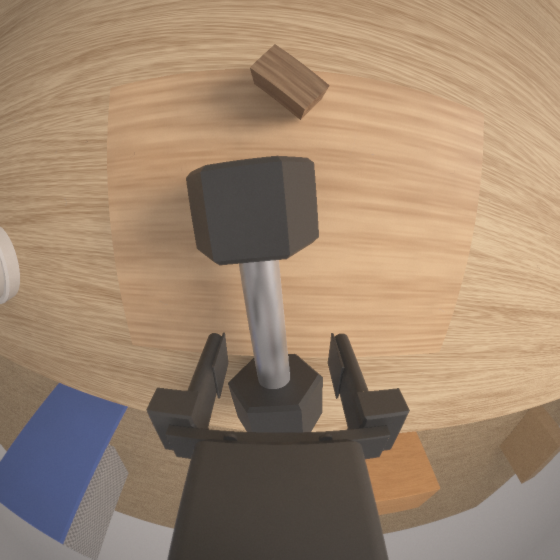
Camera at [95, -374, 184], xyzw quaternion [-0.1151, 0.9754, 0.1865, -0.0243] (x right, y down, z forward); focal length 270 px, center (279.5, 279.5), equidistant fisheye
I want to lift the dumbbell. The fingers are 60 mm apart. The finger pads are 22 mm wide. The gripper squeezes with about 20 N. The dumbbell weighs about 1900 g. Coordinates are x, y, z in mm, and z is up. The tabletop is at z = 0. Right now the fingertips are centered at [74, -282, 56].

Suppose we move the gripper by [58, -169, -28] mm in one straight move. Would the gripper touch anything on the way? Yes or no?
Yes
